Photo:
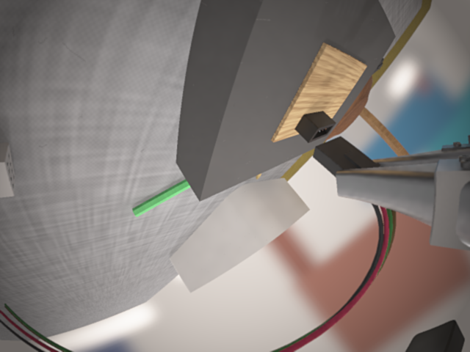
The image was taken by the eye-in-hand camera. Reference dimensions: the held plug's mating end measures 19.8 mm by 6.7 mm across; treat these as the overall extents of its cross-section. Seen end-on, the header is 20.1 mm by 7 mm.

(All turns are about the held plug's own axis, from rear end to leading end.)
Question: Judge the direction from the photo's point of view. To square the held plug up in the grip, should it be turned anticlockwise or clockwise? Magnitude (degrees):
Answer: 12 degrees clockwise

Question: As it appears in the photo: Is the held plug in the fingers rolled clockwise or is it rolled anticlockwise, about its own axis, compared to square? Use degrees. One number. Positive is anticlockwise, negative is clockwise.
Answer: +12

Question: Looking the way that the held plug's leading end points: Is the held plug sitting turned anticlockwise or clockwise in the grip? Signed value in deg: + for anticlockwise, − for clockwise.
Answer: +12

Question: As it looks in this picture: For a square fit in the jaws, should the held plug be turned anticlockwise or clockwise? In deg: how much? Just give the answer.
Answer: 12 degrees clockwise
